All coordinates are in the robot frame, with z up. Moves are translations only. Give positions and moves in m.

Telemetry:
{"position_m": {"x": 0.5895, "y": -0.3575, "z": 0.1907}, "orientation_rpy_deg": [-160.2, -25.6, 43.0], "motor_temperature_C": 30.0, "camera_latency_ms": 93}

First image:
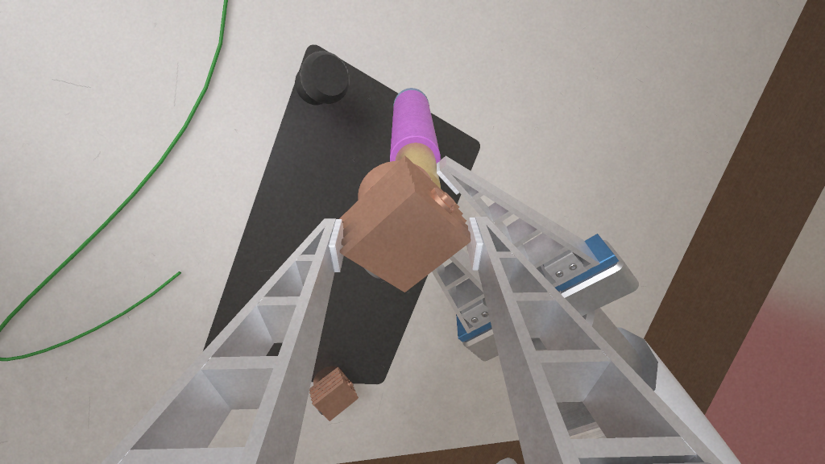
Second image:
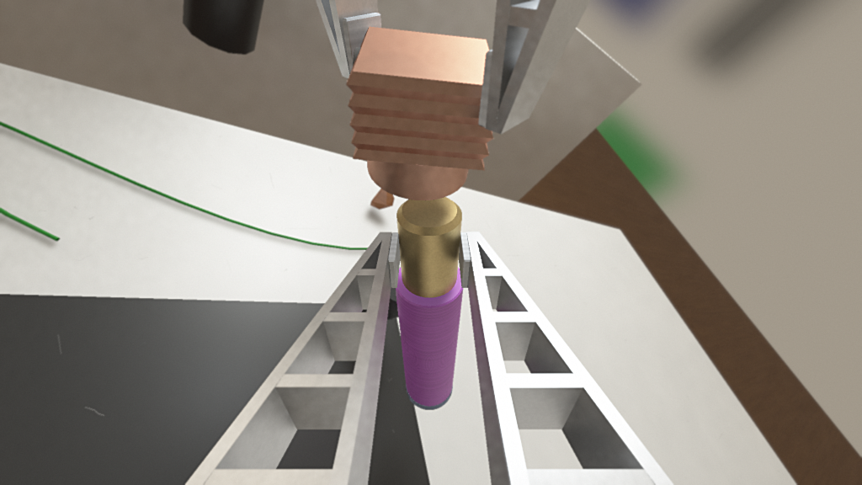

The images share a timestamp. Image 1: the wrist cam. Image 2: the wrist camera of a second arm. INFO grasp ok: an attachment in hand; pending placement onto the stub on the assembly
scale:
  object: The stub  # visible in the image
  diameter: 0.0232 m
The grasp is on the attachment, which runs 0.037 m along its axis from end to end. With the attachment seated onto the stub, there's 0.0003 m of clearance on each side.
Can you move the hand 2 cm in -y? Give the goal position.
{"x": 0.5895, "y": -0.3775, "z": 0.1907}
